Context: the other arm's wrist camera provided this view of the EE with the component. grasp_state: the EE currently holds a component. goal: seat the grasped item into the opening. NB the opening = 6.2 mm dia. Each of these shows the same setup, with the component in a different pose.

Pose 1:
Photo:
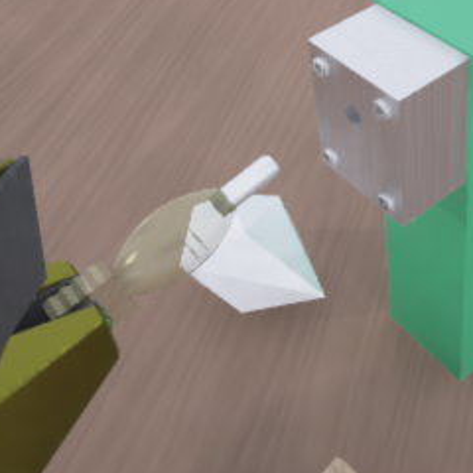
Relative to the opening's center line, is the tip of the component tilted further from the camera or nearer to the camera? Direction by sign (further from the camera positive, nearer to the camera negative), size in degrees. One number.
-8
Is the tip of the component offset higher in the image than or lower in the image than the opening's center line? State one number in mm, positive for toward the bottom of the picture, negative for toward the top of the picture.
+0.1
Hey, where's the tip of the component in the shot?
[273, 163]
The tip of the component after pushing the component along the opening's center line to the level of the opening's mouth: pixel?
[352, 115]

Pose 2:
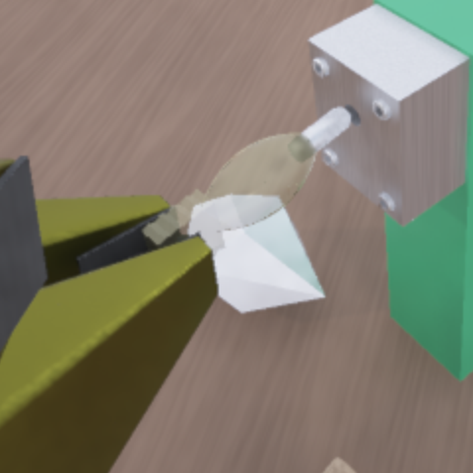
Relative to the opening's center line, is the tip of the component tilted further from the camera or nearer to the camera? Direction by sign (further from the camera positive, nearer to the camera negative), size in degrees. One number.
+5
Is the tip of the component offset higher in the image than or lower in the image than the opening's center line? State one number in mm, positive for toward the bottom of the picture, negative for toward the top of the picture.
-1.1
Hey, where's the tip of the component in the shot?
[344, 115]
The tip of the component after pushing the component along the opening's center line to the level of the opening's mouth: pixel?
[355, 108]

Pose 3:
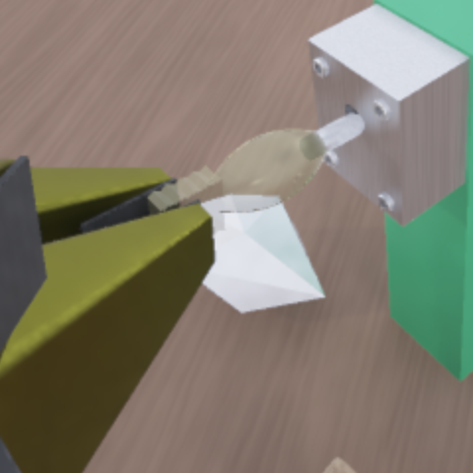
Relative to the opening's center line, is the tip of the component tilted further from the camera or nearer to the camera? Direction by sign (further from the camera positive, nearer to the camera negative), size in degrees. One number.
+7
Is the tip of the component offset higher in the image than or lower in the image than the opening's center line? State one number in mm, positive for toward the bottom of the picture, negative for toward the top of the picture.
+2.2
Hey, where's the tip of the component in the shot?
[358, 121]
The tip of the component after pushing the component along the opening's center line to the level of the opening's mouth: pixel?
[359, 121]

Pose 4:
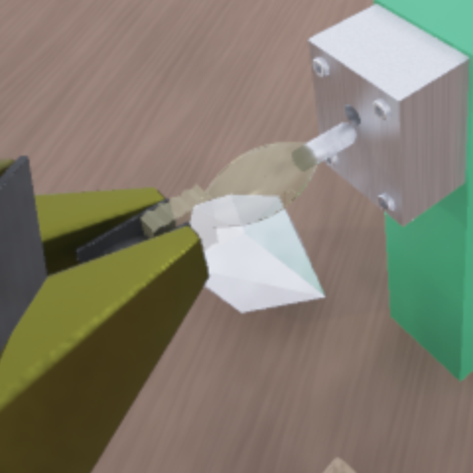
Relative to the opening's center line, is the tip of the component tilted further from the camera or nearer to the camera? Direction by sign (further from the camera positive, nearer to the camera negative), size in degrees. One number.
+3
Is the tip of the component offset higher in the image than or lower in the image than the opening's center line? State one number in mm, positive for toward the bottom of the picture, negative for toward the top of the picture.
+3.2
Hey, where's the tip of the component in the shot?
[350, 131]
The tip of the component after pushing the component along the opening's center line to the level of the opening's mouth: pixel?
[354, 129]

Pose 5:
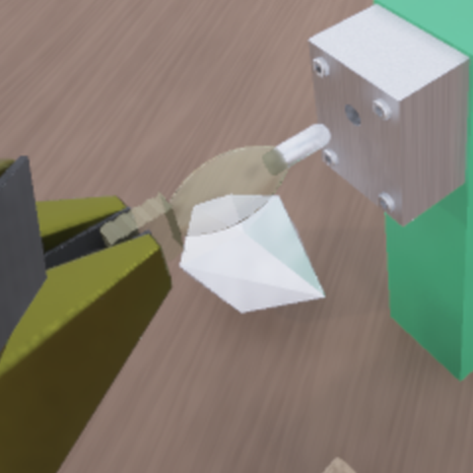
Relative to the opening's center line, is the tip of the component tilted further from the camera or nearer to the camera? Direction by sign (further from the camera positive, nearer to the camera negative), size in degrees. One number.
0
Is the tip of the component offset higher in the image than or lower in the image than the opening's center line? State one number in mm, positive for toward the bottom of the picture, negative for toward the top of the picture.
0.0
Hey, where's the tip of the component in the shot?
[324, 131]
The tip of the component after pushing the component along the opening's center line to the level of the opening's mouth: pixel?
[352, 115]

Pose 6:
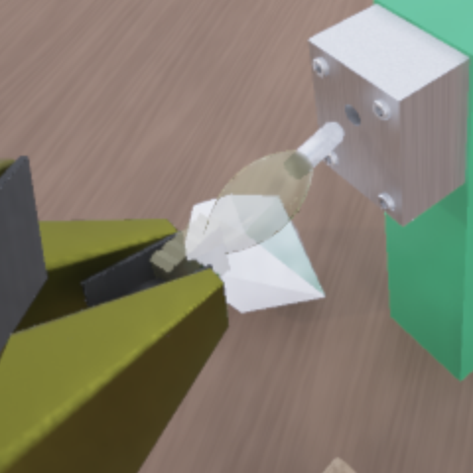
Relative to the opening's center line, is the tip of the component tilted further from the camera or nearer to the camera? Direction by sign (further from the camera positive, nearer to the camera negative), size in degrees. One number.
+10
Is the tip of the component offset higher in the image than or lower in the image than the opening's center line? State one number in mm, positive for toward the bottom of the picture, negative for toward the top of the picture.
+1.0
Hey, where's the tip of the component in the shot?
[336, 129]
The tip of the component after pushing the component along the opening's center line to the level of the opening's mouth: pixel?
[355, 118]

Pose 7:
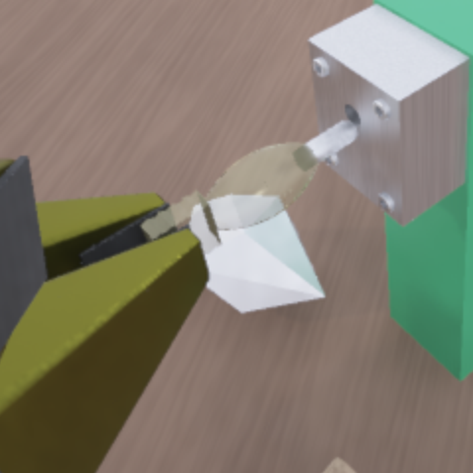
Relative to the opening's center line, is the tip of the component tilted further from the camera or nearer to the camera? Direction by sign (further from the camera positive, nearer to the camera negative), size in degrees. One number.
-2
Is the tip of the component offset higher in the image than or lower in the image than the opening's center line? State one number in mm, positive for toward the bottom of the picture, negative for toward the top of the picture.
+2.8
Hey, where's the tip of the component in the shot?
[352, 128]
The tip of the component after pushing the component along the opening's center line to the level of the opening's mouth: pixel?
[352, 127]

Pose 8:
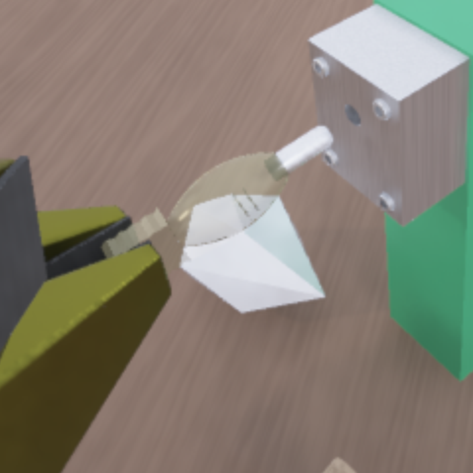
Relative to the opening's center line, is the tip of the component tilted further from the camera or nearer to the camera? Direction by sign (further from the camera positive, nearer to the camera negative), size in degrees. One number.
-12
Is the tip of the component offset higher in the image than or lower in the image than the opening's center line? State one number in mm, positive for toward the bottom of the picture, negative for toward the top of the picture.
+0.7
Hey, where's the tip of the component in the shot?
[328, 133]
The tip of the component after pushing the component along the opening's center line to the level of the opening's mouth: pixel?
[357, 115]
